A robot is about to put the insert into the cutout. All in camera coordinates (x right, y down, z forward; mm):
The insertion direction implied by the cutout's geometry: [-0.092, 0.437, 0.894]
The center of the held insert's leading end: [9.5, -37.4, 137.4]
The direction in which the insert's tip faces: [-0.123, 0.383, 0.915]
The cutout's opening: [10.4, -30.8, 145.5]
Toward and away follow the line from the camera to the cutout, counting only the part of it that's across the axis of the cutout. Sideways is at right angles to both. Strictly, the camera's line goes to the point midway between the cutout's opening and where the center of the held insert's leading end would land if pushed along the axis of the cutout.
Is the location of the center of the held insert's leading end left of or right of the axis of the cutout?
Left
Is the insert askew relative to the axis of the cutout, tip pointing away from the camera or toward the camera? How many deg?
Away, 3°
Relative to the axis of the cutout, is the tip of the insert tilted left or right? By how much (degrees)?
Left, 2°
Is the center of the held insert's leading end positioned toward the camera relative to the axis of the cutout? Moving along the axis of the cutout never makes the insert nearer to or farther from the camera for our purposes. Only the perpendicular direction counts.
No
